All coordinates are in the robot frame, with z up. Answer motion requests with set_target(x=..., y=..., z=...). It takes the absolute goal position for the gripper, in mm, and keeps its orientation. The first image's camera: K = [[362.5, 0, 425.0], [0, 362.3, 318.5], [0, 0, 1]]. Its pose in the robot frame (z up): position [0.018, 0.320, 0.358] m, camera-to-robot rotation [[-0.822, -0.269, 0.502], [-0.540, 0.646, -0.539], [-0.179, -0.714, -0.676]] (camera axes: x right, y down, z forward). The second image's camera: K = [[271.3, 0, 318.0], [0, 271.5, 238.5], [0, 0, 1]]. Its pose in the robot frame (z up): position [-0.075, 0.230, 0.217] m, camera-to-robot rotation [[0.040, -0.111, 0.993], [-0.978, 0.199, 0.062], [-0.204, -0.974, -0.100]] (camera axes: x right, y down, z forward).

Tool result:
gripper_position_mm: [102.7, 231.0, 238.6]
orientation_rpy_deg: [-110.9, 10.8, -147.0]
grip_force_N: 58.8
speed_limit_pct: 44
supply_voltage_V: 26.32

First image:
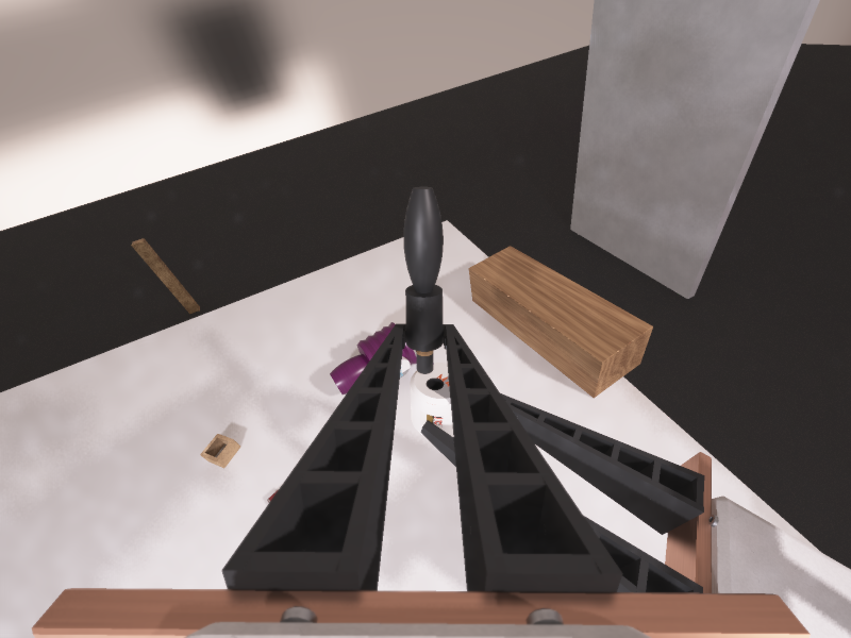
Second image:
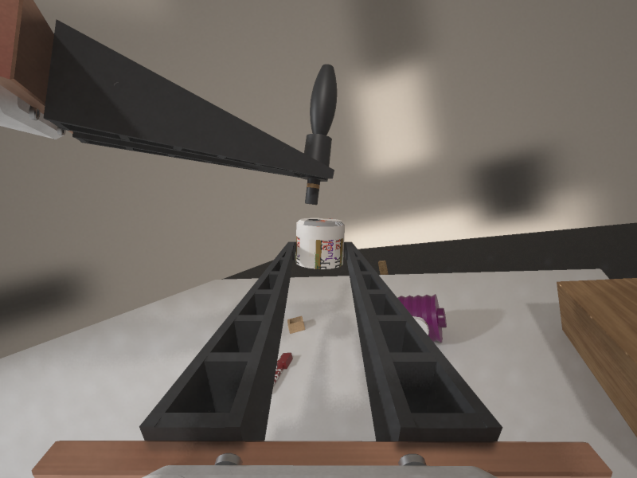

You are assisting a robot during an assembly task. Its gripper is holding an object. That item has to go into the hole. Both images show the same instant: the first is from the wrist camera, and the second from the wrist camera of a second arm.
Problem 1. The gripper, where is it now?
[102.7, 231.0, 238.6]
